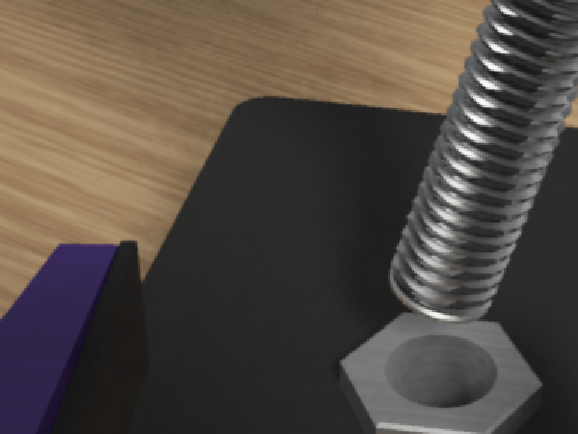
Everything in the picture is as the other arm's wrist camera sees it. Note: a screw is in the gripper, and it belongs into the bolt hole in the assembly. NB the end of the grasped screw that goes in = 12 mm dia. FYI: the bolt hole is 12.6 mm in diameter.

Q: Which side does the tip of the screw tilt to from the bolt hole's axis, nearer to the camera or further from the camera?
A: Nearer
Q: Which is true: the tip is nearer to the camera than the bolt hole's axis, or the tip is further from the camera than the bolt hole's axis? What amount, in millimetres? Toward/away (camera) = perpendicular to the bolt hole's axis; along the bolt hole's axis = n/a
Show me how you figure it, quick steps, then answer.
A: Tip at [438, 291], bolt hole at [441, 370]
Gap along the axis ≈ 9.2 mm
Pushed straight in, it lands at [434, 356]
Its miss has a component of 12.8 px further from the camera
Scale that way ≈ 5.79 px/mm
Offset = 12.8 / 5.79 = 2.2 mm
=> Further, 2.2 mm
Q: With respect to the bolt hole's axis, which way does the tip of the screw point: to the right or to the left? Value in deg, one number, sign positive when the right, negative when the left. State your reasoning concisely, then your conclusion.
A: Tip at [438, 291]
30 mm back along its center line: [530, 54]
If it were straight, that would be at [452, 45]
The difference has a component of 78.5 px to the right
At about 10.16 px/mm, that's 78.5 / 10.16 = 7.7 mm
Its rear end leans asin(7.7 / 30) = 15° that way, so its tip points to the left
=> -15
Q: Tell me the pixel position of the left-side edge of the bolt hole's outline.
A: [385, 366]
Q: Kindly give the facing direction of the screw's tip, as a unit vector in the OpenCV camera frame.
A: [-0.31, 0.83, 0.46]
